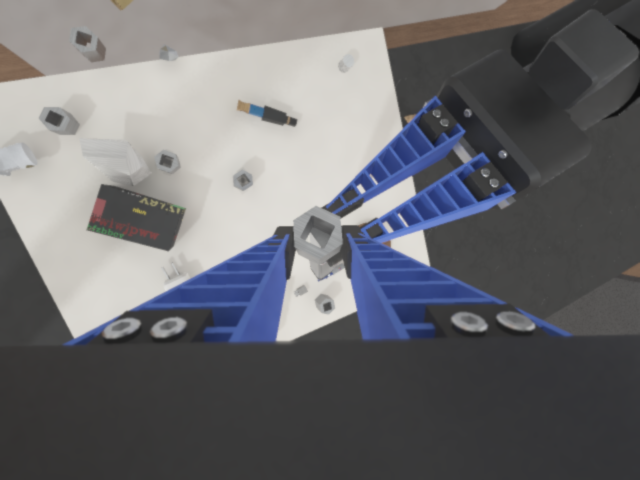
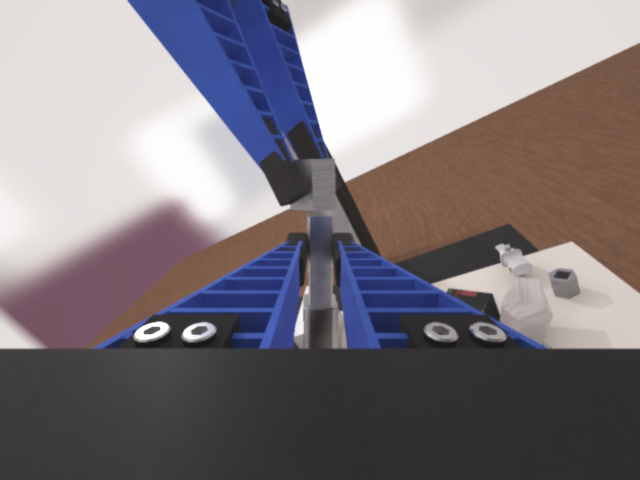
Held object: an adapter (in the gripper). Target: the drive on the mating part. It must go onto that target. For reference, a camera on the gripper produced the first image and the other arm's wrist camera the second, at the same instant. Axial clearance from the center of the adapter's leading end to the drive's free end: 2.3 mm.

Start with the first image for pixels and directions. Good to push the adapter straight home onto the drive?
Not yet. Swing the adapter's back end 2.3 deg toward the top of the picture, pivoting on its leading end. Twist it 28.4 deg clockwise, as seen from its back end. Move the adapter 3.1 mm to the right and 6.4 mm toward the top of the picture. Then guide it straight on.
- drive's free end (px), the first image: (323, 231)
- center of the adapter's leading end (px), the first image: (317, 241)
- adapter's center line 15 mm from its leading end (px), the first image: (317, 236)
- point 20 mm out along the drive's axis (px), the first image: (323, 221)
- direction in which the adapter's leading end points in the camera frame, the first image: [0.00, 0.20, 0.98]
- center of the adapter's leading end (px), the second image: (312, 207)
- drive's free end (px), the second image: (320, 214)
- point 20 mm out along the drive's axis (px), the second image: (320, 174)
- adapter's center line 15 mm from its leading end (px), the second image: (311, 178)
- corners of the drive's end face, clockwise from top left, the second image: (307, 211), (331, 211), (333, 216), (308, 216)
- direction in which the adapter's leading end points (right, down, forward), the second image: [0.03, 0.96, 0.27]
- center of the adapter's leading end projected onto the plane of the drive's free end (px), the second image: (312, 211)
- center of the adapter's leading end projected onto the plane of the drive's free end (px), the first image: (317, 242)
